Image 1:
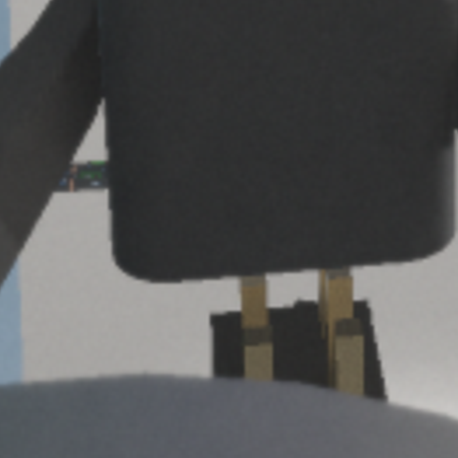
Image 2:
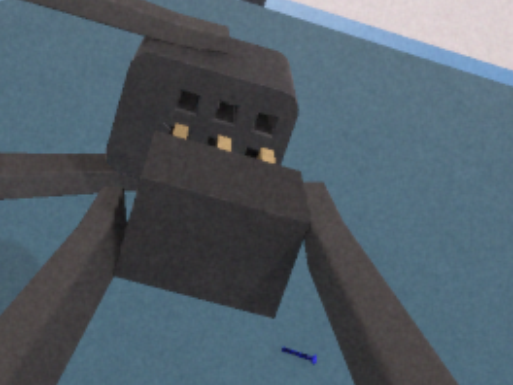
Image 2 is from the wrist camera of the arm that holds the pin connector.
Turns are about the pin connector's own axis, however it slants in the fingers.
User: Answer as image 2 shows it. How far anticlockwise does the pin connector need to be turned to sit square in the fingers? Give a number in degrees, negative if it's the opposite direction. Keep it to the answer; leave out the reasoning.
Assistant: 18
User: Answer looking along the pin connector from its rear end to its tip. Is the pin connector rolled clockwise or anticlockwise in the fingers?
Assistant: clockwise
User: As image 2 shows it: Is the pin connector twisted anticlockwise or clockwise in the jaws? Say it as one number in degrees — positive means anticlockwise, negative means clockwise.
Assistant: -18
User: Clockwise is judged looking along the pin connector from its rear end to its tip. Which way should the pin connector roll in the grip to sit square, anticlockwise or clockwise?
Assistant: anticlockwise
